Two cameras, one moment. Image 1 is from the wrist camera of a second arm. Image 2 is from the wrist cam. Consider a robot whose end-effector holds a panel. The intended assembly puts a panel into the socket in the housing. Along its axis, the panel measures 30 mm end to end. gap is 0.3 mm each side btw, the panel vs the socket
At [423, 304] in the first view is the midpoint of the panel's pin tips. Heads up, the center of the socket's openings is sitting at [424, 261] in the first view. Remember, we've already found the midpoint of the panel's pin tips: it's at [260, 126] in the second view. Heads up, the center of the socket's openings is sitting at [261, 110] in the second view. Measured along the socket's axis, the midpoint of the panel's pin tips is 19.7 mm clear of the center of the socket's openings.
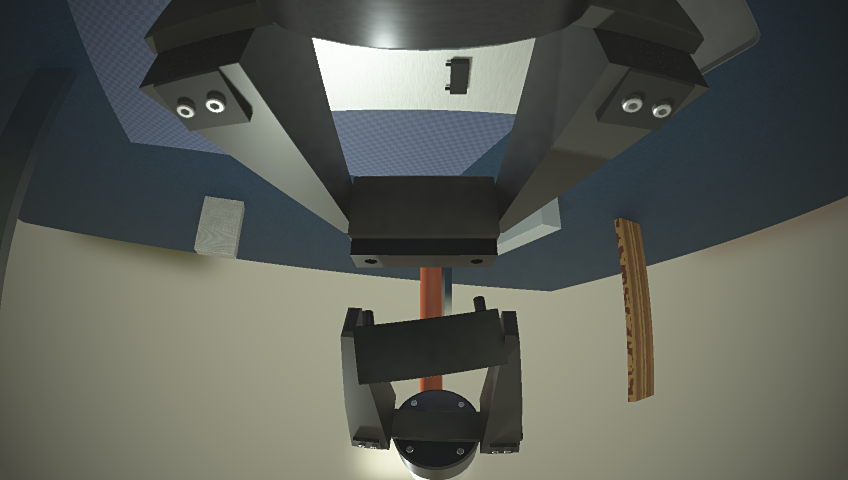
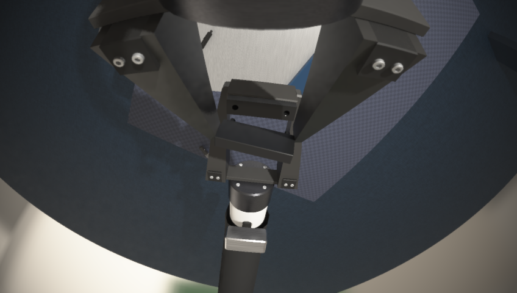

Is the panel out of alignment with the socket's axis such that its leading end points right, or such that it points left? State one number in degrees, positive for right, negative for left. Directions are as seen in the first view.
-8
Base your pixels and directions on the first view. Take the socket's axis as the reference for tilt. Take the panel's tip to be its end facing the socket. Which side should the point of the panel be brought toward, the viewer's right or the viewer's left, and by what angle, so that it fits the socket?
The viewer's right, 8°
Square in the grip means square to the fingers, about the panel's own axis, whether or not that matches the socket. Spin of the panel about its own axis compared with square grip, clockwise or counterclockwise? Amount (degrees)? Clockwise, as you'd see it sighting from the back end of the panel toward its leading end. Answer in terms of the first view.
Clockwise, 7 degrees
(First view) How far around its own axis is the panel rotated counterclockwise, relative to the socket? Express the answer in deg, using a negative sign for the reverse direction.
-3
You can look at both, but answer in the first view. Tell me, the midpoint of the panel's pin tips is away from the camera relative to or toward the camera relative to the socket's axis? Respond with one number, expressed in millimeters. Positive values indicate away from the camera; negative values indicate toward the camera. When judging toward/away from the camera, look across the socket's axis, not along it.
-2.8
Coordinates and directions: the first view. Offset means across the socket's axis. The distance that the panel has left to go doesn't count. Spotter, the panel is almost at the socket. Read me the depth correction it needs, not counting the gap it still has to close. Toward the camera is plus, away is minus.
-2.8 mm
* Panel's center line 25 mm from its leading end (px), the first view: [432, 364]
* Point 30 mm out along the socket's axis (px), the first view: [424, 330]
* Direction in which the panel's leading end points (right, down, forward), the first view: [-0.14, -0.91, 0.38]
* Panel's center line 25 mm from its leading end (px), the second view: [254, 146]
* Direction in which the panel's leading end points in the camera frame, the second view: [0.18, -0.67, 0.72]
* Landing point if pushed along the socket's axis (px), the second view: [260, 112]
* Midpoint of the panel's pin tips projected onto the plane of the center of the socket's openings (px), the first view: [423, 259]
